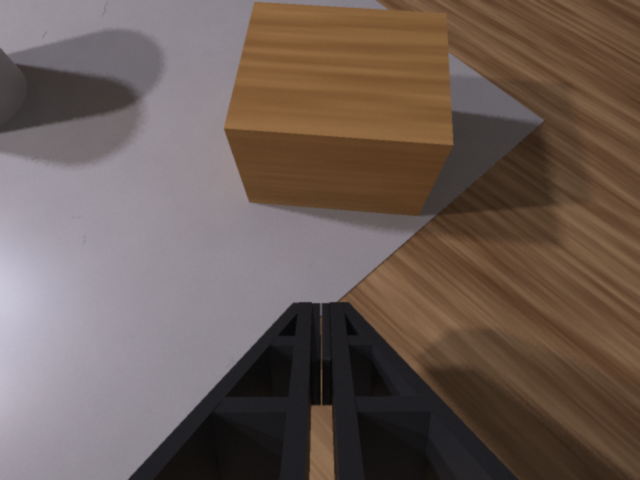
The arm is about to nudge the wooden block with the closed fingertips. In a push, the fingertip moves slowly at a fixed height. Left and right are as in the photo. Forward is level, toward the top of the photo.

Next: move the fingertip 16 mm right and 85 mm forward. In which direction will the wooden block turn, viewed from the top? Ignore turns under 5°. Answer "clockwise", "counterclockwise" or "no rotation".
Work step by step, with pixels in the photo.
The push goes from (321, 323) to (365, 80).
In the photo, it goes mostly up.
The center of mass is at (340, 114). Projected to the push's height, it's at (341, 94).
The push's line passes right of the center of mass.
Pushing up, right of the center of mass, turns it counterclockwise.
Answer: counterclockwise

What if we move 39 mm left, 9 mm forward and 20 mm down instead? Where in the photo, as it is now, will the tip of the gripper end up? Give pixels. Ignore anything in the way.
(198, 307)
